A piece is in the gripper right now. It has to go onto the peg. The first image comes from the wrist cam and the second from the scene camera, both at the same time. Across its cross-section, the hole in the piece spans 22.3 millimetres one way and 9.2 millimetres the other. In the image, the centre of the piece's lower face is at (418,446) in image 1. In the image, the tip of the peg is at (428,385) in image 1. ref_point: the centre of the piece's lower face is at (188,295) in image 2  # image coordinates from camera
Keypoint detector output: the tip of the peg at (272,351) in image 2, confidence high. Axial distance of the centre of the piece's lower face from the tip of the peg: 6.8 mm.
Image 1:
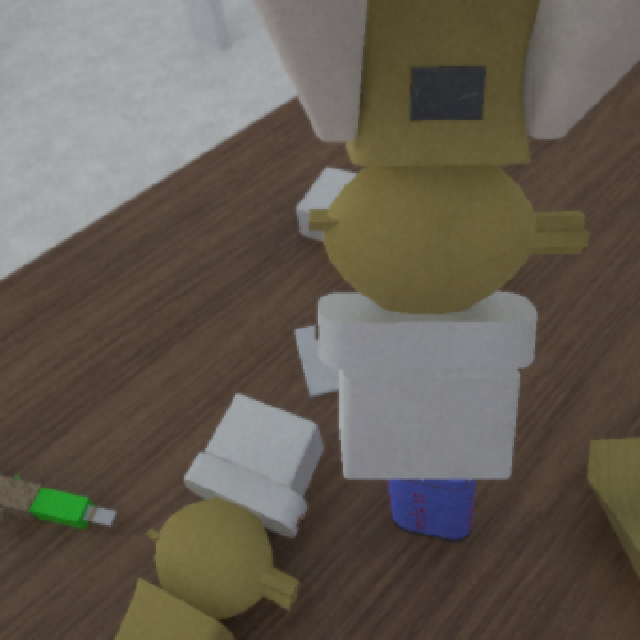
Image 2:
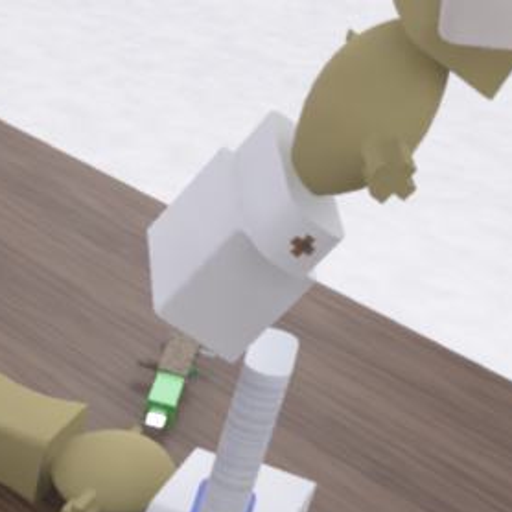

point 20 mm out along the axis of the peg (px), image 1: (428,335)
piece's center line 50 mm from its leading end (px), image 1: (429,215)
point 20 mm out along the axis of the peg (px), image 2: (302,254)
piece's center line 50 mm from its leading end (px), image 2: (382,91)
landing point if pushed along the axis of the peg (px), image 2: (179,327)
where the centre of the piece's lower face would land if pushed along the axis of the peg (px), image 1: (419,461)
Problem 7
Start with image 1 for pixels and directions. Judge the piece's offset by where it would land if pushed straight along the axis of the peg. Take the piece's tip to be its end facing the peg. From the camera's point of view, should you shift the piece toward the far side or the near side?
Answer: The far side
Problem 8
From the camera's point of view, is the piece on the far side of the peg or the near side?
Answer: The near side
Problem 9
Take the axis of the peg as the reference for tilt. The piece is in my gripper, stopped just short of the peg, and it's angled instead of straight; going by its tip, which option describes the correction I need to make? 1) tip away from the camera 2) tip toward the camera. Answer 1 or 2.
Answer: 1
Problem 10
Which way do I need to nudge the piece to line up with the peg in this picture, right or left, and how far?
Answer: Right, 2.5 mm
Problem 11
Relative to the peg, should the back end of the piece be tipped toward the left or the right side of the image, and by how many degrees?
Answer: Toward the left side, 4 degrees
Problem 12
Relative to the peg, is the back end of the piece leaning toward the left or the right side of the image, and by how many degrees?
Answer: Toward the right side, 4 degrees
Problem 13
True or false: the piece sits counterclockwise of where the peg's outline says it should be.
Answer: True.
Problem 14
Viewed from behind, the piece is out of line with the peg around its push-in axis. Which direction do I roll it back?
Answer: Clockwise
